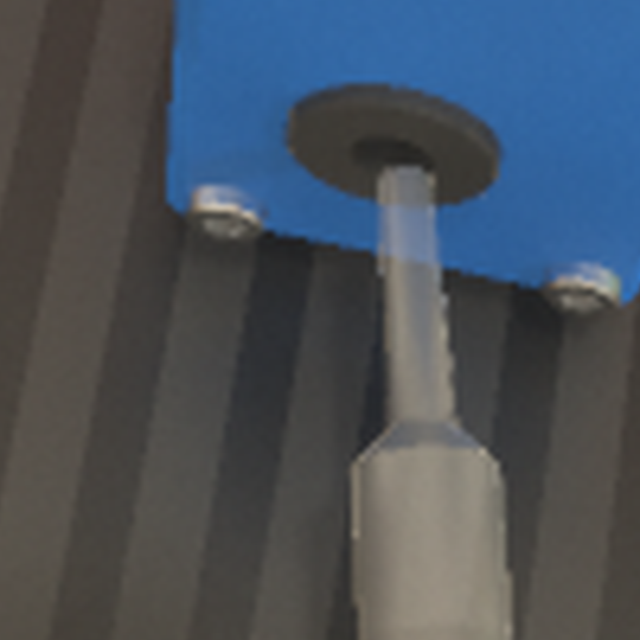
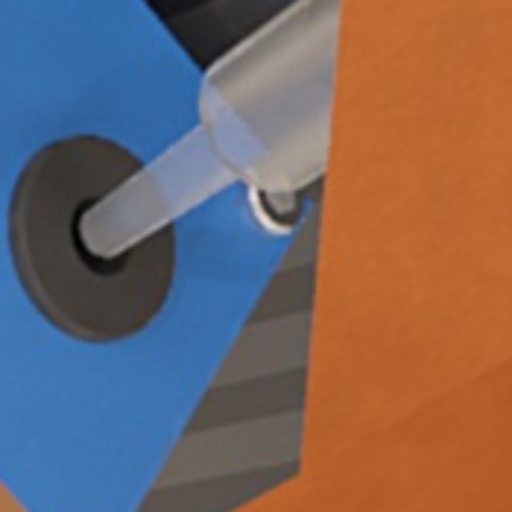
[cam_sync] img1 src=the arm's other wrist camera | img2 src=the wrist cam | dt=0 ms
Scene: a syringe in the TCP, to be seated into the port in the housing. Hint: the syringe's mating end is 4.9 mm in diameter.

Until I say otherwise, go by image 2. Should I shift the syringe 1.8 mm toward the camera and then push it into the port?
Not yet. That move goes the wrong way. Tilt the syringe's rear end 11° down in the image and 7° away from the camera, pivoting on its tip. Move the syringe 1.8 mm away from the camera. Then push it straight in.
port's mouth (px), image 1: [391, 158]
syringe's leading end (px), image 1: [404, 177]
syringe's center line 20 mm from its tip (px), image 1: [422, 429]
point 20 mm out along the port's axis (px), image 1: [349, 399]
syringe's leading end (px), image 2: [102, 232]
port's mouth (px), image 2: [102, 235]
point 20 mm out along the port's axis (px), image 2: [277, 183]
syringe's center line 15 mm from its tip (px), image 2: [203, 162]
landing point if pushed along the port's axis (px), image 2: [85, 237]
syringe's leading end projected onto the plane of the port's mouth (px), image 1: [408, 153]
